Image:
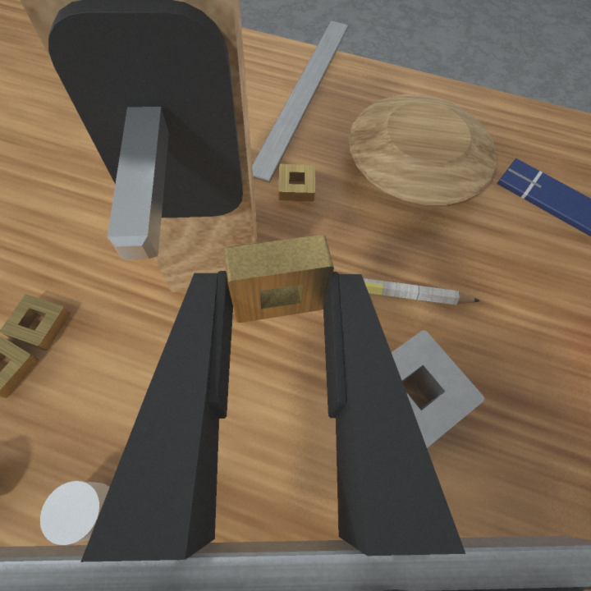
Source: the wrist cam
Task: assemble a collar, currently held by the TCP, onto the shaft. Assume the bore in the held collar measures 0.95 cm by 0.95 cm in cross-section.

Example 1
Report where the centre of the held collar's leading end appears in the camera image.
(275, 266)
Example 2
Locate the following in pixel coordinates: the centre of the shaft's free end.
(133, 252)
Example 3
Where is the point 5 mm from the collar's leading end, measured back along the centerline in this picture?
(279, 284)
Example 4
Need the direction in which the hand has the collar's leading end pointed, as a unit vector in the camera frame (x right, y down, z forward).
[-0.18, -0.89, 0.43]
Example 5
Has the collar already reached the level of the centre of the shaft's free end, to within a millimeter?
No
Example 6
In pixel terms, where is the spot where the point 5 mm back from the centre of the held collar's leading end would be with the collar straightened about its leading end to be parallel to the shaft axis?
(276, 285)
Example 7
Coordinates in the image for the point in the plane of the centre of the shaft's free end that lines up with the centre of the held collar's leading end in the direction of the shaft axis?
(274, 249)
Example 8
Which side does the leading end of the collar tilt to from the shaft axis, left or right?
Left
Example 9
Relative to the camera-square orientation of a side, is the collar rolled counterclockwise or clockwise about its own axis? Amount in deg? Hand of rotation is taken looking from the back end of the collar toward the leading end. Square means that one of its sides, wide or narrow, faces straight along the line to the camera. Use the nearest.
Clockwise, 5°
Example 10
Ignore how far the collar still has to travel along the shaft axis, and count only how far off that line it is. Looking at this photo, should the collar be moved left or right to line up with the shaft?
It should be moved left.
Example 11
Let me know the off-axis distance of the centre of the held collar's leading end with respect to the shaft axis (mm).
32.6 mm
